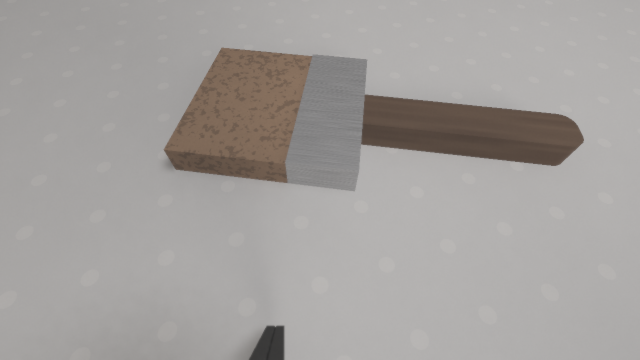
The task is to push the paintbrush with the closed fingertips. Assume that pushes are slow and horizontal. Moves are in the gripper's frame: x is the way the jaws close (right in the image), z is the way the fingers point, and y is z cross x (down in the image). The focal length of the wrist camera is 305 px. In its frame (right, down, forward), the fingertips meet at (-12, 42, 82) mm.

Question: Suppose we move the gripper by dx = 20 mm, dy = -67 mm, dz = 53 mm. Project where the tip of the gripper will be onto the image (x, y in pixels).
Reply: (337, 116)

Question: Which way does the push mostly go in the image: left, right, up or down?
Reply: up

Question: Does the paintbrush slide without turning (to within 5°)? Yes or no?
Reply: Yes
